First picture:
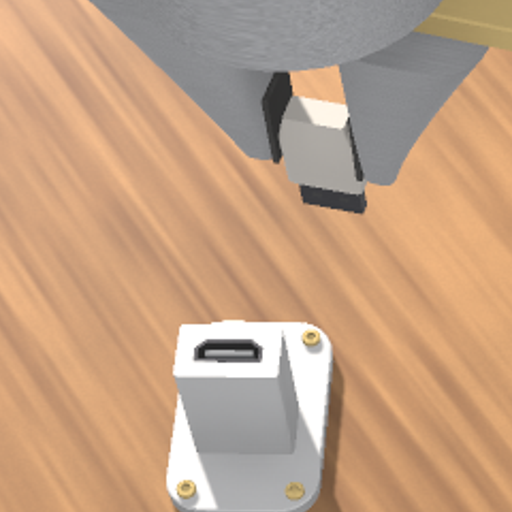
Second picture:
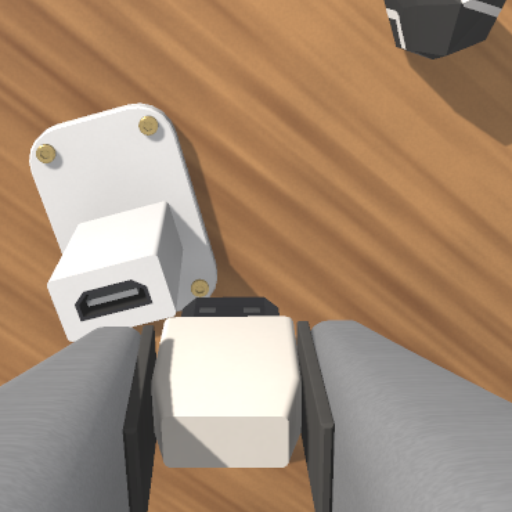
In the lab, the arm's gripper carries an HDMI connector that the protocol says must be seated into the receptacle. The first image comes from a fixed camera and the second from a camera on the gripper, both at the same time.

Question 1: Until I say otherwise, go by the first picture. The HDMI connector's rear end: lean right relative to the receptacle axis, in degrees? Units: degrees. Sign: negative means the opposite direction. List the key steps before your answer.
Leading end at (336, 201)
20 mm back along its center line: (323, 141)
If it were straight, that would be at (327, 142)
The difference has a component of 3.4 px left
At about 4.74 px/mm, that's 3.4 / 4.74 = 0.7 mm
Its rear end leans asin(0.7 / 20) = 2° that way, so its leading end points right
So: -2
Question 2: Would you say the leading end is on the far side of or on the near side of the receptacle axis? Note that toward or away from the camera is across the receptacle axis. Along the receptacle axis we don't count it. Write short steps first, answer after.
The first picture: leading end at (336, 201), receptacle at (228, 350)
The second picture: leading end at (230, 310), receptacle at (111, 299)
Let g be the gap along the axis, d the offset away from the first picture's camera, and s the offset to the right in the first picture
s ≈ 30.4 mm
In the first picture it looks 26.3 mm out along the axis: 0.58 g + 0.81 d - 0.04 s = 26.3
In the second picture it looks -3.2 mm out along the axis: 0.47 g - 0.59 d - 0.66 s = -3.2
Solving: g = 41.4 mm, d = 4.4 mm
So: Far side
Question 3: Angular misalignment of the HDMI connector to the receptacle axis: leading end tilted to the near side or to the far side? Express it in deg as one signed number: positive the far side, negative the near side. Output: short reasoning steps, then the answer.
If it were straight, the HDMI connector would be seen about 39° from end-on
It's seen about 40° from end-on
Its rear end leans 40 - 39 = 1° to the far side, so its leading end points to the near side
So: -1
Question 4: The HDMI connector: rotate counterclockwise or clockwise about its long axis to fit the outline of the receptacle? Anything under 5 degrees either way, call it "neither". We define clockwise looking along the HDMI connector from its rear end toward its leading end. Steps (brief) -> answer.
Across its leading end, its midline runs from (306, 196) to (366, 207)
Matched to the receptacle, that would run from (304, 202) to (368, 201)
So it's rolled about 14° clockwise
So: Counterclockwise
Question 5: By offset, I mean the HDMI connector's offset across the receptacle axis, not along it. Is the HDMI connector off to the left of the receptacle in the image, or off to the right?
It's off to the right.
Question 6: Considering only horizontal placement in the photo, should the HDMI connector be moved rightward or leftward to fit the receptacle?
It should be moved leftward.
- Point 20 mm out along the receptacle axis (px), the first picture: (215, 300)
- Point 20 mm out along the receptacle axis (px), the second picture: (96, 349)
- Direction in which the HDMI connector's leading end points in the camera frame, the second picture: [0.03, -0.32, 0.95]
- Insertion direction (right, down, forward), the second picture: [-0.01, -0.32, 0.95]
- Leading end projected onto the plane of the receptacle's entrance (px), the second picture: (226, 213)
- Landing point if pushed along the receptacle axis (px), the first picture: (353, 310)
